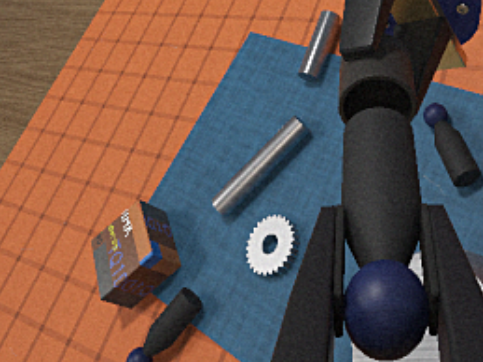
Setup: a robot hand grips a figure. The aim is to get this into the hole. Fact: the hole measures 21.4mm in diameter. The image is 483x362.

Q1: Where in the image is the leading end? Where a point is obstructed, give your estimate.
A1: (378, 134)
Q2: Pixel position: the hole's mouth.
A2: (377, 107)
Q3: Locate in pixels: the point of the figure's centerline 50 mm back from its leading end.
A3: (386, 312)
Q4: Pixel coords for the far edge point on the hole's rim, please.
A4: (378, 134)
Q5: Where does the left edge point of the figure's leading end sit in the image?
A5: (345, 135)
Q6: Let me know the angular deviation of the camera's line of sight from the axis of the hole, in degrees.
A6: 39°
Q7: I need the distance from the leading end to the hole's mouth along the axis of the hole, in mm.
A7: 22 mm
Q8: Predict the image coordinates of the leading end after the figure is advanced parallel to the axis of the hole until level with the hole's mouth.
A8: (376, 84)
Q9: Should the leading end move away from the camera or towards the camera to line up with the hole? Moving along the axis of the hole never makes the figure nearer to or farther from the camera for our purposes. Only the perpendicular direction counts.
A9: away
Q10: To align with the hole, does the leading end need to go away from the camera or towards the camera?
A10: away
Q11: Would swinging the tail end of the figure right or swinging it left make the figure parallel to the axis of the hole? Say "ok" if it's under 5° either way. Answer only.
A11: ok
